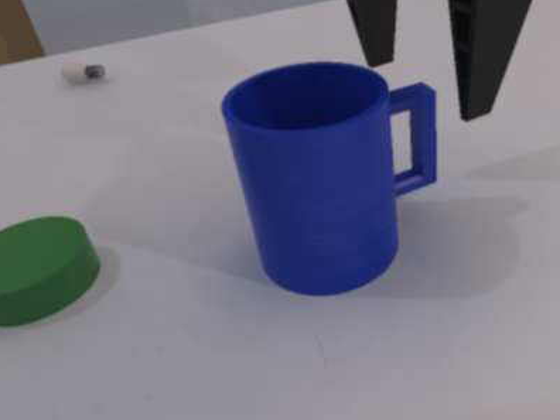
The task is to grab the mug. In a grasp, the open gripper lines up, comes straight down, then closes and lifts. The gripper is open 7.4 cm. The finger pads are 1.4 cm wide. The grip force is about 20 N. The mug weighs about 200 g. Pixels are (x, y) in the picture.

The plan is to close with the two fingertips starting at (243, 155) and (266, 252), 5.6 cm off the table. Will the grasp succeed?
No.
